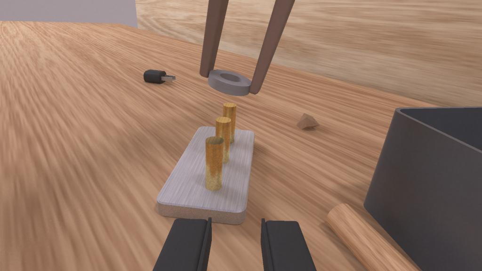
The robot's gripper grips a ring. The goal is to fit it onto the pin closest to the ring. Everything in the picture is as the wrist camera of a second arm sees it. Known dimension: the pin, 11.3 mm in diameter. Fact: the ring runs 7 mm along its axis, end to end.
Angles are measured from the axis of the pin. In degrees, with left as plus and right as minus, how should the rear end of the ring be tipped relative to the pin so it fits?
+11°
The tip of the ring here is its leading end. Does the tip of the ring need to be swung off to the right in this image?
Yes.
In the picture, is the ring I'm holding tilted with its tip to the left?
Yes
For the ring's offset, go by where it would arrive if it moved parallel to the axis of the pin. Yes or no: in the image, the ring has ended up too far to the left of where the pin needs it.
No
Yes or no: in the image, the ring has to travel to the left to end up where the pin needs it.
Yes
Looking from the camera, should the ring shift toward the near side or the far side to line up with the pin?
Near side
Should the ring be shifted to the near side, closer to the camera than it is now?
Yes
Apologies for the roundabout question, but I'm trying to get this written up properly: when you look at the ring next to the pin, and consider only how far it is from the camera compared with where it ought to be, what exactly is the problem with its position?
It's too far from the camera
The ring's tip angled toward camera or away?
away
